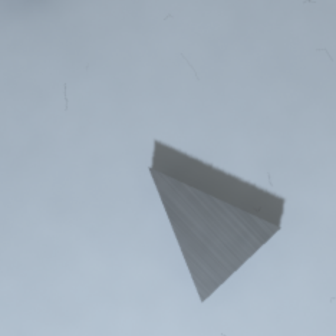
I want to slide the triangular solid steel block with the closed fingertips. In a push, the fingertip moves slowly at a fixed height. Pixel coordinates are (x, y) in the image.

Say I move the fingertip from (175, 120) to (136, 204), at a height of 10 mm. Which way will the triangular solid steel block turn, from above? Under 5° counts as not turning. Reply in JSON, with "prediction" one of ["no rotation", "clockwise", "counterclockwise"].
{"prediction": "counterclockwise"}
